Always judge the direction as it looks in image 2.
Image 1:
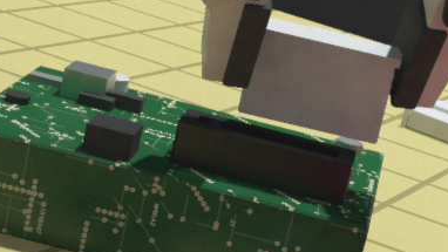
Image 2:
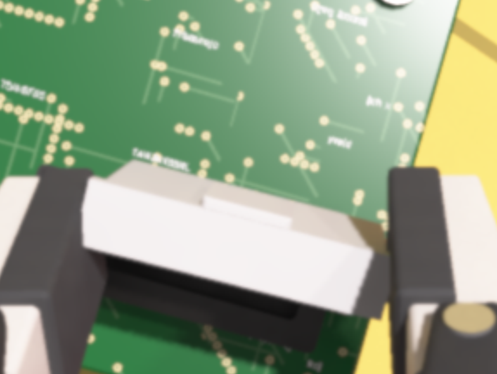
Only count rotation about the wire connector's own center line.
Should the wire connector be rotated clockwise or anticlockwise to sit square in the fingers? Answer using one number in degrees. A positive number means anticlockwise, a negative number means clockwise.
15
